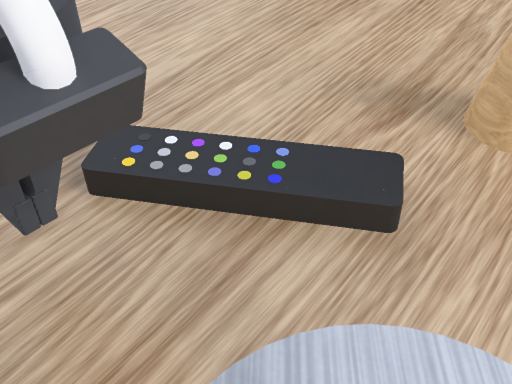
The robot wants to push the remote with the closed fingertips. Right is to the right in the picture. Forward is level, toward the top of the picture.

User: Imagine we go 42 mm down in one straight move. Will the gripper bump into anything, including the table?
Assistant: Yes.
